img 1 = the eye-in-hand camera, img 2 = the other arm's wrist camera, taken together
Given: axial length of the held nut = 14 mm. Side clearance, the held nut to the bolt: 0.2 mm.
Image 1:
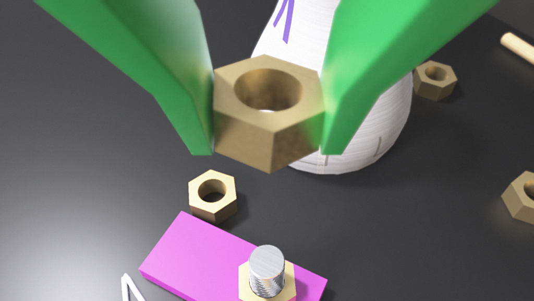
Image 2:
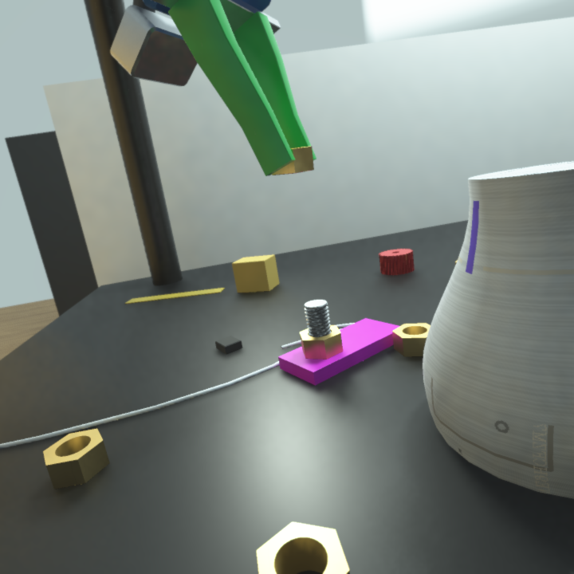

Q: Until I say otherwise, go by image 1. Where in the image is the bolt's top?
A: [266, 260]
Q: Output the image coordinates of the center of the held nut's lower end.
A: [265, 131]
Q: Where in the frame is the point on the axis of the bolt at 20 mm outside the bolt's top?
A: [266, 238]
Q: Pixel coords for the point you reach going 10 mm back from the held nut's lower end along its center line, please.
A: [267, 100]
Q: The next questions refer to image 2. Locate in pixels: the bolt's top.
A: [315, 303]
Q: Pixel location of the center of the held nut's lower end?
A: [291, 172]
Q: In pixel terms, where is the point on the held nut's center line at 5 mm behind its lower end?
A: [290, 163]
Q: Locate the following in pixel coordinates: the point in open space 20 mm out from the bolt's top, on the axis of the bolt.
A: [311, 273]
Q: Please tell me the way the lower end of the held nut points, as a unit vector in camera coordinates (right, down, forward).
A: [0.12, 0.94, 0.33]
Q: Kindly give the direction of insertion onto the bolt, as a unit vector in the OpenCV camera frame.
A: [0.15, 0.96, 0.24]
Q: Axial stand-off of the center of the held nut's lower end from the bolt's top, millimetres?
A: 85.1 mm
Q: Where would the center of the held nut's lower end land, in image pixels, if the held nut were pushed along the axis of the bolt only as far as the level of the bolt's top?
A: [310, 303]
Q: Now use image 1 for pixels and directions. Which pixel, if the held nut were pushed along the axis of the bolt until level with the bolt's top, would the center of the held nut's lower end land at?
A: [265, 269]
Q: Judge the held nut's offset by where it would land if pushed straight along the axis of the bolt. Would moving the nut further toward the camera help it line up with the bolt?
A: No
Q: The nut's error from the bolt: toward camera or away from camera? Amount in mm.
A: Toward camera, 3.7 mm.
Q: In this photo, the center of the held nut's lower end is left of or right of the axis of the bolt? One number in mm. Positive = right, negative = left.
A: -0.4
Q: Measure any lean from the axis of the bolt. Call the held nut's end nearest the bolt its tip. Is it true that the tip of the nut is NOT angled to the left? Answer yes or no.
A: no
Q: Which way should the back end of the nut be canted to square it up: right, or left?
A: It should be canted left.
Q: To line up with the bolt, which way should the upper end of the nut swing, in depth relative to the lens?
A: Toward the lens
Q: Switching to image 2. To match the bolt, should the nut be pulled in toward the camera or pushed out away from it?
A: Pulled in
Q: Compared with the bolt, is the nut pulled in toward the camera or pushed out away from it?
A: Pushed out
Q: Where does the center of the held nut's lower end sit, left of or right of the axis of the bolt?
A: left
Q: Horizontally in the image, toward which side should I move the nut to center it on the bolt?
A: The right.
